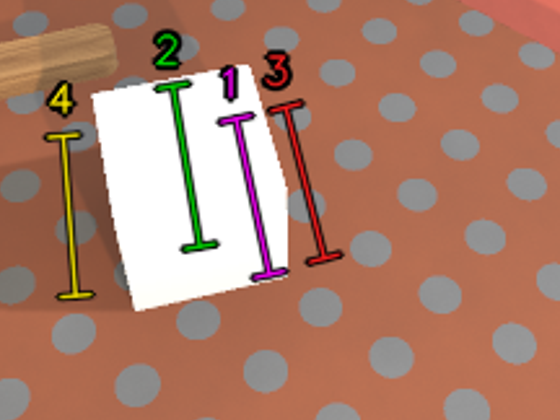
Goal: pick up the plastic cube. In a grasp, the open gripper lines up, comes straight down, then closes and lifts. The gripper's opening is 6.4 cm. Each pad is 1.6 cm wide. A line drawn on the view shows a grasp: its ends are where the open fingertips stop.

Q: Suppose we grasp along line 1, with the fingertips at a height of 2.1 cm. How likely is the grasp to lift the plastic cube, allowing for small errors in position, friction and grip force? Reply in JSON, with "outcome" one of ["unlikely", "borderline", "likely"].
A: {"outcome": "likely"}
